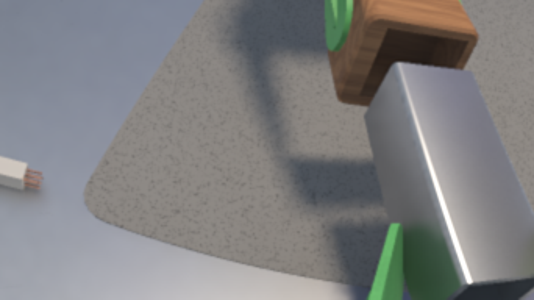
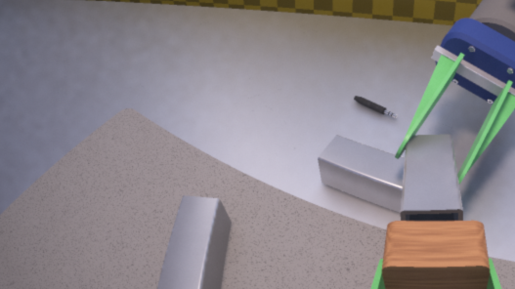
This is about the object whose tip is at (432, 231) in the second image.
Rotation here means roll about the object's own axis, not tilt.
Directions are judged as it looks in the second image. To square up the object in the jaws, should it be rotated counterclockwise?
No

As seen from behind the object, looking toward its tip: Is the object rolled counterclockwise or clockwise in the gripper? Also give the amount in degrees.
Clockwise, 28 deg
